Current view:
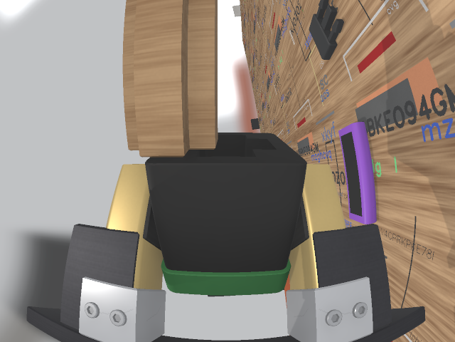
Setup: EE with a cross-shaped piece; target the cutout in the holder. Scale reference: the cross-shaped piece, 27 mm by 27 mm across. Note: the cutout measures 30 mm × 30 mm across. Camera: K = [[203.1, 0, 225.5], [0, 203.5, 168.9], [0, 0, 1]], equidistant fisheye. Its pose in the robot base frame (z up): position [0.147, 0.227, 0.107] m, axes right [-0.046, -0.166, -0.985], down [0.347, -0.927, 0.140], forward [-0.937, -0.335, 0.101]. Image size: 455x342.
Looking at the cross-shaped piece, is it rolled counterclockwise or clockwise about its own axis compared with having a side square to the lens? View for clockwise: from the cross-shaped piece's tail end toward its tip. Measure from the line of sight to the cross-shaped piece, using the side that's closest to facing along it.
clockwise

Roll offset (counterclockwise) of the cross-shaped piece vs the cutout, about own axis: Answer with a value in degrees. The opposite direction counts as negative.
-1

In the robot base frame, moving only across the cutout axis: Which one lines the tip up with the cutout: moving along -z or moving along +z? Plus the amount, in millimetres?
-z, 16.0 mm

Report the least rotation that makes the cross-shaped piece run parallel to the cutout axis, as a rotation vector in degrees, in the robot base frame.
[0, 0, 0]

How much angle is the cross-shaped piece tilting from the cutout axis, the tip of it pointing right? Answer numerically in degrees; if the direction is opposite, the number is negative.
0

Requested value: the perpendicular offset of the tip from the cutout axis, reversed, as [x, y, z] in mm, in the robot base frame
[-3.3, -2.7, -16.0]

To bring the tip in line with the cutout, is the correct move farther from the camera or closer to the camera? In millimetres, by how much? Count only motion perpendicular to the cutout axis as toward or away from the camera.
farther, 0.4 mm
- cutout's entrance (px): (226, 143)
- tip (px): (174, 145)
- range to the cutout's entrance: 6.6 cm
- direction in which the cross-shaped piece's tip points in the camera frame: [0.00, 0.94, 0.35]
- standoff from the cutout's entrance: 0.1 mm
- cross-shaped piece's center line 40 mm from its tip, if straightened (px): (172, 21)
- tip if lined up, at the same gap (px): (226, 142)
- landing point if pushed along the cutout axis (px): (174, 145)
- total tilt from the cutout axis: 0 deg
